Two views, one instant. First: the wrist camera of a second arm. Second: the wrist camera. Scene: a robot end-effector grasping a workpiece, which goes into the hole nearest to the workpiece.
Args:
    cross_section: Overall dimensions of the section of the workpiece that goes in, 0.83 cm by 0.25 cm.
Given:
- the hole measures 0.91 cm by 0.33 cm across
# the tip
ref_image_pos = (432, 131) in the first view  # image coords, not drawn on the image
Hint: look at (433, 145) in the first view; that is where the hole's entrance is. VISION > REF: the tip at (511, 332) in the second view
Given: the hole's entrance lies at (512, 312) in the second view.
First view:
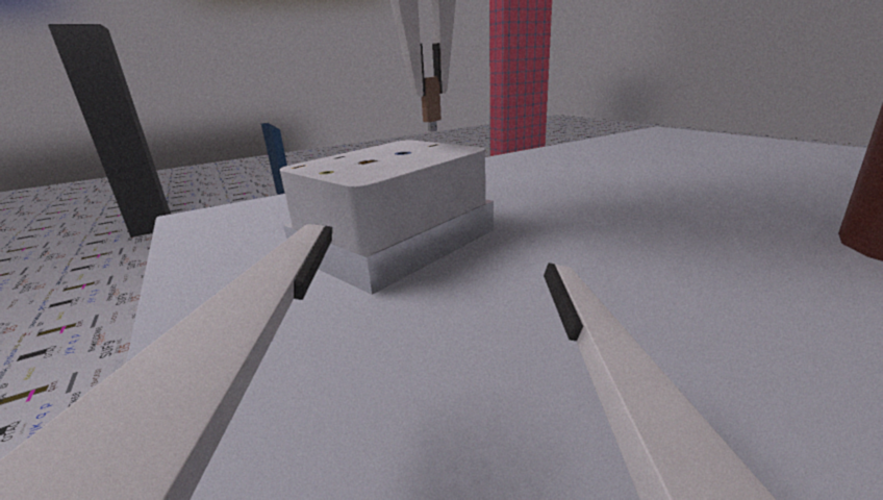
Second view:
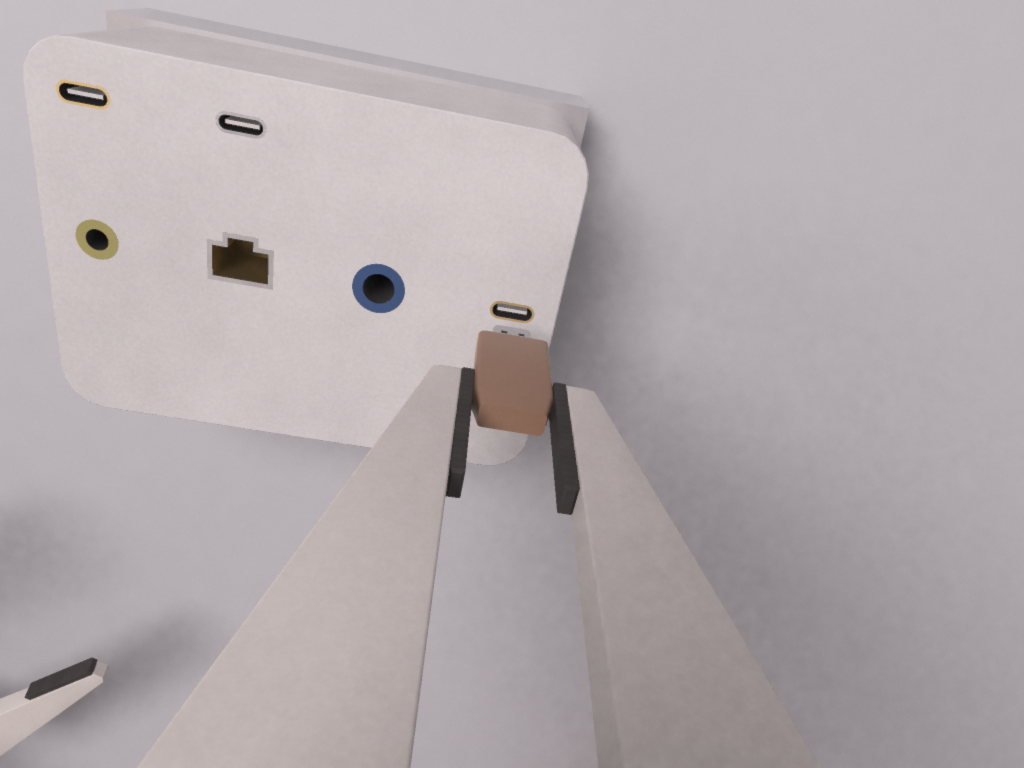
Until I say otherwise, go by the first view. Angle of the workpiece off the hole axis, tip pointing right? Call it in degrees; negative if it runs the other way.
0
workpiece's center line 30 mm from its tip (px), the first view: (430, 85)
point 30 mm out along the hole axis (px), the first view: (430, 101)
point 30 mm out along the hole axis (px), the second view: (512, 375)
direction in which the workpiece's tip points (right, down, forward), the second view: [0.00, -0.49, 0.87]
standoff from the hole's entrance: 10 mm
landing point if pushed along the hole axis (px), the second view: (511, 313)
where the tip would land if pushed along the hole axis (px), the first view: (433, 145)
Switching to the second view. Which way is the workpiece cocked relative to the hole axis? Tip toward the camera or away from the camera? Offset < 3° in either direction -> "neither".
neither
